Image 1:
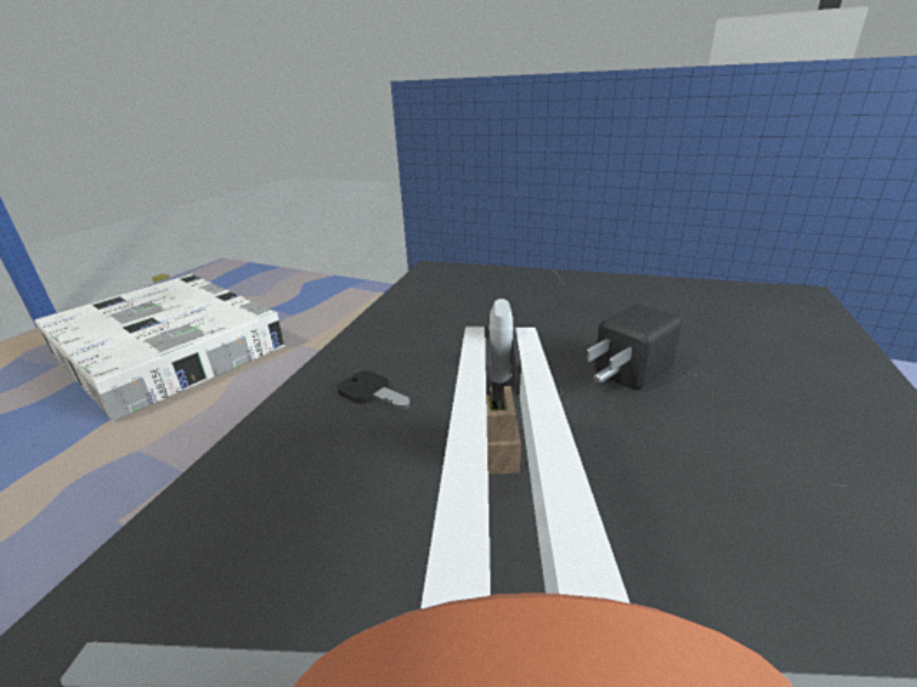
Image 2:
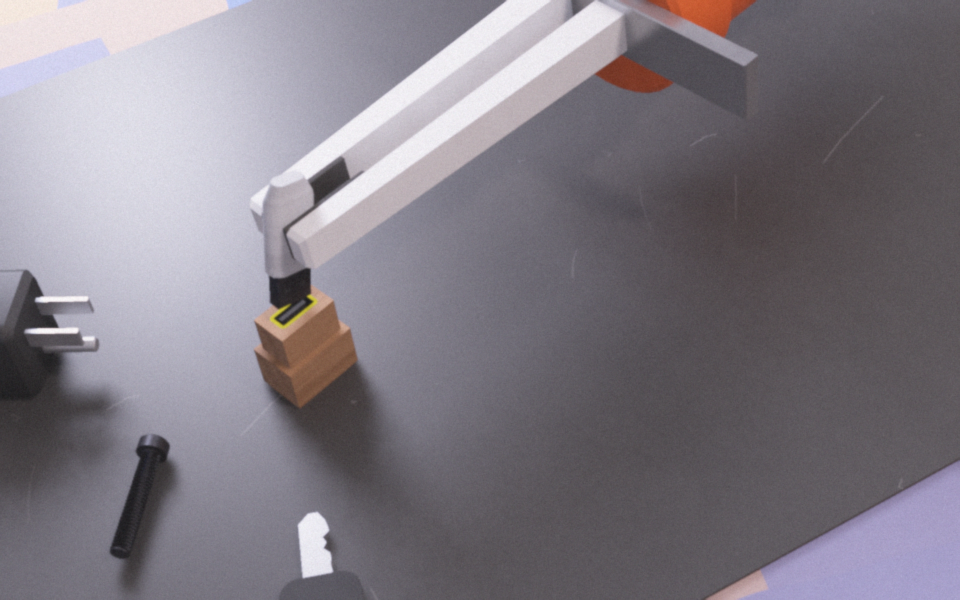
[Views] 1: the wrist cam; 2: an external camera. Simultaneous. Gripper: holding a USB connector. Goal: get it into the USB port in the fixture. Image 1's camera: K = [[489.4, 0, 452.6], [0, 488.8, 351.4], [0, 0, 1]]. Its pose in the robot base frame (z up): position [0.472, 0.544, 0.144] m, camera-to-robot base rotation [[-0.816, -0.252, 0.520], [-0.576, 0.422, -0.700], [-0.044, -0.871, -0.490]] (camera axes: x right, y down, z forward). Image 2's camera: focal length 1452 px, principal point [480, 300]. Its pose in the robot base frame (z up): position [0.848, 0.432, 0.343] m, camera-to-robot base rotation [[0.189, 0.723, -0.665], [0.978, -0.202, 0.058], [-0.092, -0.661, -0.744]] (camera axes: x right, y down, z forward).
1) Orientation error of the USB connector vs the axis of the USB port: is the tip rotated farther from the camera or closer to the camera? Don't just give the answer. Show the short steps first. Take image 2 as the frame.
Tip at [290, 298]
30 mm back along its center line: [288, 213]
If it were straight, that would be at [270, 226]
The difference has a component of 9.9 px farther from the camera
At about 2.49 px/mm, that's 9.9 / 2.49 = 4.0 mm
Its tail end leans asin(4.0 / 30) = 8° that way, so its tip points closer to the camera
=> Closer
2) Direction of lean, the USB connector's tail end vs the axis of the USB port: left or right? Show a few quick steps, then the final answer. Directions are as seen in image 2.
Tip at [290, 298]
30 mm back along its center line: [288, 213]
If it were straight, that would be at [270, 226]
The difference has a component of 21.1 px right
At about 3.63 px/mm, that's 21.1 / 3.63 = 5.8 mm
Its tail end leans asin(5.8 / 30) = 11° that way, so its tip points left
=> Right
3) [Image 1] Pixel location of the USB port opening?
[497, 400]
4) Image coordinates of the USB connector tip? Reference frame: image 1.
[497, 390]
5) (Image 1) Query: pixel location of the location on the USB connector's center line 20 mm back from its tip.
[499, 354]
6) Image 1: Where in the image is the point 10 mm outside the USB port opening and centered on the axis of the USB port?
[497, 379]
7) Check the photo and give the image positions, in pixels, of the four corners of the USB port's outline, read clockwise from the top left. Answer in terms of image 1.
[490, 392], [501, 391], [504, 409], [492, 409]
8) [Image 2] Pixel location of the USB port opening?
[293, 310]
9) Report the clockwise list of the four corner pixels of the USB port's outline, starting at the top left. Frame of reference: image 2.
[272, 318], [303, 294], [314, 301], [283, 326]
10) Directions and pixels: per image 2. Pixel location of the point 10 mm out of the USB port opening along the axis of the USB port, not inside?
[287, 287]
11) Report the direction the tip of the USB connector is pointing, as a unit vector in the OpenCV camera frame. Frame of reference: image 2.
[-0.06, 0.79, 0.61]
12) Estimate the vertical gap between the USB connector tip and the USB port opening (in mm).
5.0
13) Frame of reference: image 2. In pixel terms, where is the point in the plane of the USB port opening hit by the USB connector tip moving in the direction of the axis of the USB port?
[293, 310]
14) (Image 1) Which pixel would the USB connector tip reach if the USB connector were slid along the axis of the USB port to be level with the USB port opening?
[497, 400]
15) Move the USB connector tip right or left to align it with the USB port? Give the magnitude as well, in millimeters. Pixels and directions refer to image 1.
0.0 mm
